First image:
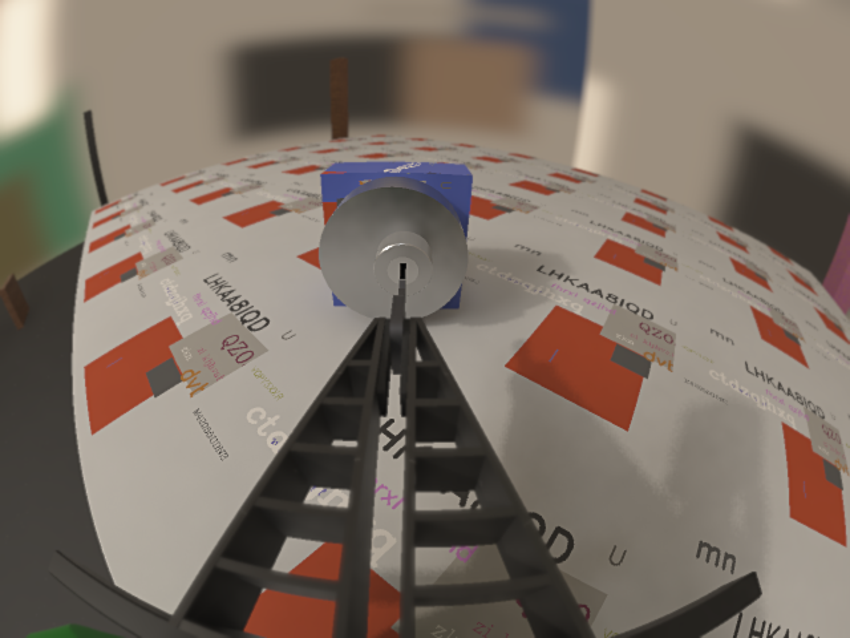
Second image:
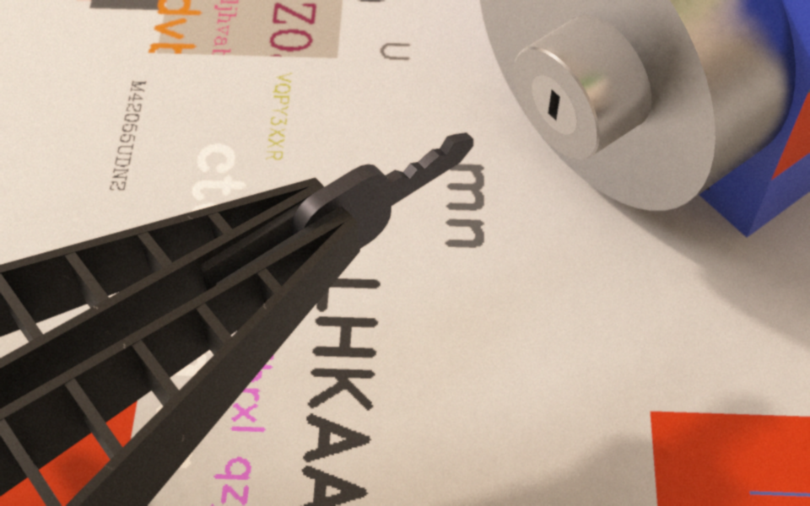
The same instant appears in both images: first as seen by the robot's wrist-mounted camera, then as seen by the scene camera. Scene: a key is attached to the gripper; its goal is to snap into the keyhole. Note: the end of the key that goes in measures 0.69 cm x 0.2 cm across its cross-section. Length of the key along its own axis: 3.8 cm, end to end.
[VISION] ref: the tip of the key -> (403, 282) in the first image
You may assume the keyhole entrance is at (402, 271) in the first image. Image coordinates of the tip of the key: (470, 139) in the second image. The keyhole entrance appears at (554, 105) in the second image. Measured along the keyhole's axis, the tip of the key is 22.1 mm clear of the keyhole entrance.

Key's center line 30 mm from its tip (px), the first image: (398, 337)
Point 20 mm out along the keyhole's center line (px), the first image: (400, 297)
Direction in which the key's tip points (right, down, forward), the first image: [0.00, -0.60, 0.80]
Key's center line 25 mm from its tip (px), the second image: (359, 208)
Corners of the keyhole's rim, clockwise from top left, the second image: (551, 88), (560, 96), (556, 121), (547, 113)
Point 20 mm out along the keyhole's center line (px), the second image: (474, 155)
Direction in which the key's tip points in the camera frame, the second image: [0.79, -0.52, 0.33]
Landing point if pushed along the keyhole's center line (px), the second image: (561, 82)
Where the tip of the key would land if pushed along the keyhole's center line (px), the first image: (405, 254)
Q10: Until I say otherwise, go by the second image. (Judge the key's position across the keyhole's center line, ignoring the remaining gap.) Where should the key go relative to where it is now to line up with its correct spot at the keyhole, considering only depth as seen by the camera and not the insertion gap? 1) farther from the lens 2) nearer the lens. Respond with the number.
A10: 1
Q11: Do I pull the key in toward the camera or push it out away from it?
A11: Push it out away from the camera, 7.0 mm.
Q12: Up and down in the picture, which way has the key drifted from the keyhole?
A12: Up
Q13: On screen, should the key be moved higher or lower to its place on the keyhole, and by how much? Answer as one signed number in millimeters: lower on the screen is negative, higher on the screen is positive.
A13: -3.0 mm
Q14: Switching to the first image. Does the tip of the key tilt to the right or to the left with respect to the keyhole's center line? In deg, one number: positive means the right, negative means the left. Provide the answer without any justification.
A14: 0.0
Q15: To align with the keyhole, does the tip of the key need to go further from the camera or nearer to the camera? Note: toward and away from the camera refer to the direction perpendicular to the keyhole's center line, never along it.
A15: Further
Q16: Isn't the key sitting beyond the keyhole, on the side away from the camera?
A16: No
